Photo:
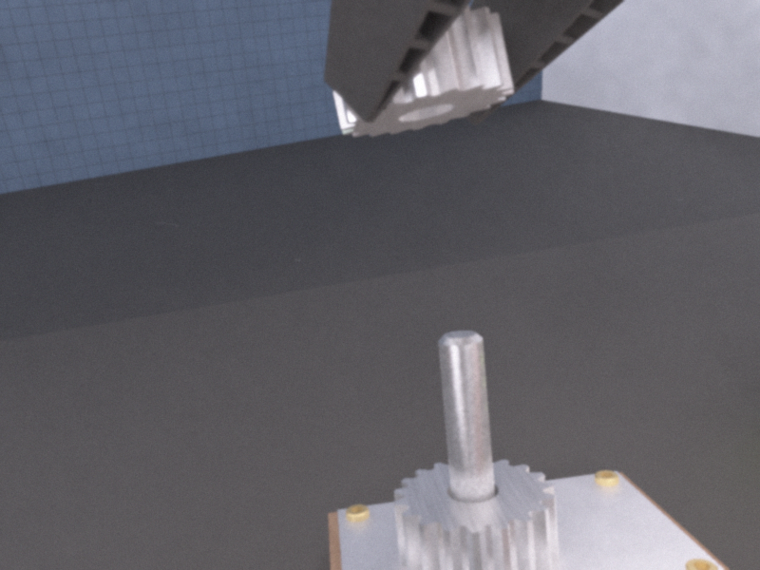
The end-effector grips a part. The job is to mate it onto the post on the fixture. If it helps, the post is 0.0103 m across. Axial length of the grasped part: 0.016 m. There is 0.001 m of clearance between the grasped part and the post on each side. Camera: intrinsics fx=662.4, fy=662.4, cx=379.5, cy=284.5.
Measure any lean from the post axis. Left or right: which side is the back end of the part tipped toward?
Left

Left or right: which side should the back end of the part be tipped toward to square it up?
Right

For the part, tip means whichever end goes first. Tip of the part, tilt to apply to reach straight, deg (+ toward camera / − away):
-4°

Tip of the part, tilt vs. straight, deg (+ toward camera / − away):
4°

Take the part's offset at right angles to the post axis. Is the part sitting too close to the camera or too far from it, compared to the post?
Too close

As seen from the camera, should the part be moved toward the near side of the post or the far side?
far

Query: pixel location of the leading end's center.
(426, 113)

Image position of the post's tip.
(459, 334)

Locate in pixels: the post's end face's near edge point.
(460, 338)

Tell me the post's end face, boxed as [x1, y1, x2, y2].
[443, 330, 476, 338]

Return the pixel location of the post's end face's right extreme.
(476, 333)

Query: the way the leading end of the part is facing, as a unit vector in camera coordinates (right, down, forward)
[0.21, 0.98, 0.06]

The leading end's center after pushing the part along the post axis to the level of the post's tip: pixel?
(445, 337)
